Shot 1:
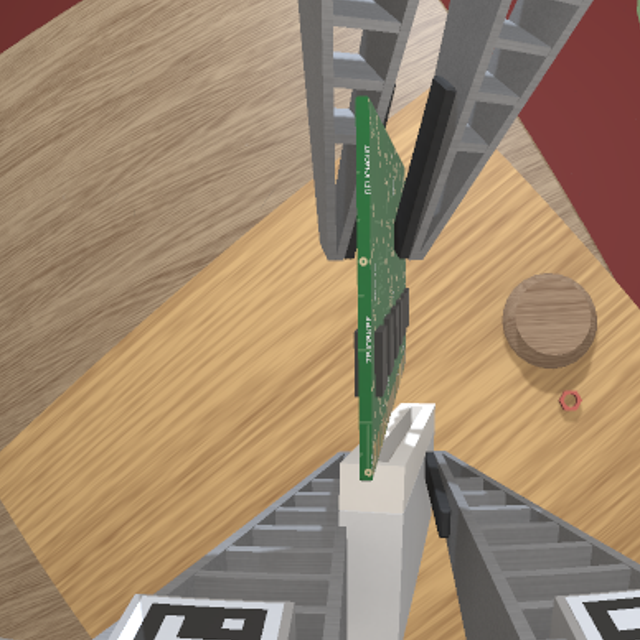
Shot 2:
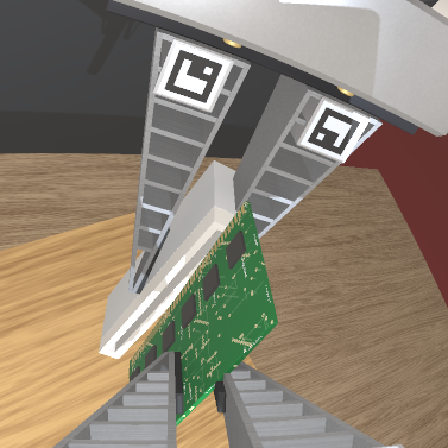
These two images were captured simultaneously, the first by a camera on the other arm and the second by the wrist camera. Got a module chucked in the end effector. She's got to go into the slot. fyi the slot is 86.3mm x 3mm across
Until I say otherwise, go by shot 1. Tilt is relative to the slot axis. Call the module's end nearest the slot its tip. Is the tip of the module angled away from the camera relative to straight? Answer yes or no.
yes
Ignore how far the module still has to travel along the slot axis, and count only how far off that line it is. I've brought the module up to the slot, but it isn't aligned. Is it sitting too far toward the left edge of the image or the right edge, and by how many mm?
The left edge, 2.5 mm
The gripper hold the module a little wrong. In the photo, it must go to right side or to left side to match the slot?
Right side
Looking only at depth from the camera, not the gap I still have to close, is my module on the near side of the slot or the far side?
It's on the near side.
